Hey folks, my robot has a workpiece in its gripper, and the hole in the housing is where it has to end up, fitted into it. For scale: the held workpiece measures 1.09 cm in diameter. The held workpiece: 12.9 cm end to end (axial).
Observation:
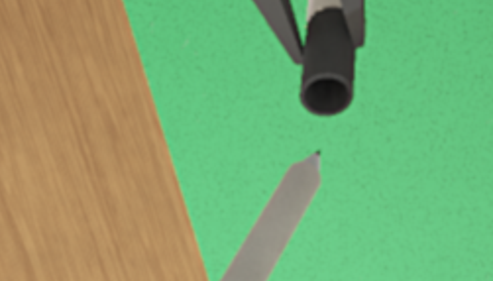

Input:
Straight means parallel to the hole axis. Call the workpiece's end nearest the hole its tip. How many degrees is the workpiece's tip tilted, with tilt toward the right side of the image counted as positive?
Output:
16°
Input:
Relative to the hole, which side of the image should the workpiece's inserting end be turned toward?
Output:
Left
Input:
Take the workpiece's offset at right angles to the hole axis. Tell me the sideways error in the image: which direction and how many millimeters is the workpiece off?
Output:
Left, 0.9 mm
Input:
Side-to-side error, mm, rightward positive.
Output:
-0.9 mm
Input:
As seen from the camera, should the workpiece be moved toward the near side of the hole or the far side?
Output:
near
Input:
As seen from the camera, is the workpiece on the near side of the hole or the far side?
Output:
far
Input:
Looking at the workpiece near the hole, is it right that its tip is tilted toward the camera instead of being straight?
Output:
No
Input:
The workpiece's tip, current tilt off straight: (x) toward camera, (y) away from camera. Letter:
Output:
y
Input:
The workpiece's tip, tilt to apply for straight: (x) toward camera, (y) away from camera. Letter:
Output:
x
